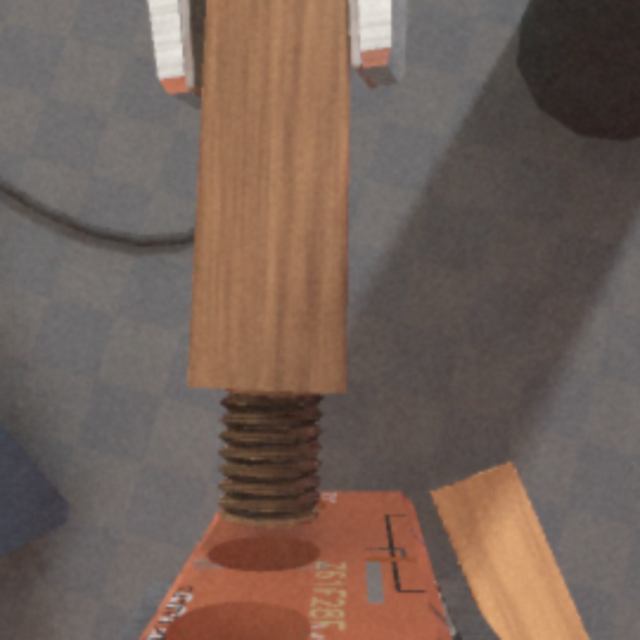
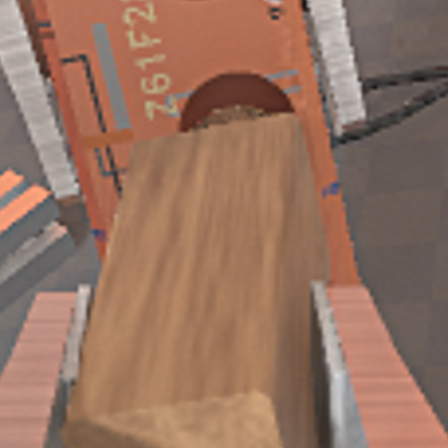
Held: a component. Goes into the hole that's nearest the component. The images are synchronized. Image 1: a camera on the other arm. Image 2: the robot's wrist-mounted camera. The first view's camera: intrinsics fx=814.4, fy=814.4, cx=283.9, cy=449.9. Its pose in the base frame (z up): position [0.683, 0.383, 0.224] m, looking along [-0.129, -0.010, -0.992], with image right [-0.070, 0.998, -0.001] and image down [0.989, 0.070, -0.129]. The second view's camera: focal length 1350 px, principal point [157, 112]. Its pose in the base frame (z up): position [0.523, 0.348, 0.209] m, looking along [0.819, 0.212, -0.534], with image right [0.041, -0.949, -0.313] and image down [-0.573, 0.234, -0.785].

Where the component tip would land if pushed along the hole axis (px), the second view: [239, 145]
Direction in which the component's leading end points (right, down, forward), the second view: [0.11, -0.28, 0.95]
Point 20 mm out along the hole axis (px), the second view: [237, 172]
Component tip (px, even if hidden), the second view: [238, 156]
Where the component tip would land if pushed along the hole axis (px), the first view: [269, 547]
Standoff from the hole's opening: 5.2 mm

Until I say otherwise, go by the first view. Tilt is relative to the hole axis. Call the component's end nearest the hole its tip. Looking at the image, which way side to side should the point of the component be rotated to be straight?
Right

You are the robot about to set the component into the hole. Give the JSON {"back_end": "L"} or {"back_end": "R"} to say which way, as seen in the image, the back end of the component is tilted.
{"back_end": "R"}
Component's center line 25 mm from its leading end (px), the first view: [273, 351]

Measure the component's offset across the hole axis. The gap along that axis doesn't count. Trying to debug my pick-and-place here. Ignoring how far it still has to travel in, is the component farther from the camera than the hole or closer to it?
Farther
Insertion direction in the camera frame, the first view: [0.01, 0.98, 0.19]

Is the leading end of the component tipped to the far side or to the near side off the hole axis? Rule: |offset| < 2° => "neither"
neither
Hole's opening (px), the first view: [264, 552]
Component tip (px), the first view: [268, 515]
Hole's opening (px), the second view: [238, 128]
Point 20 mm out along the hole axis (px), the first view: [262, 422]
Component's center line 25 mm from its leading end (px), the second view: [229, 219]
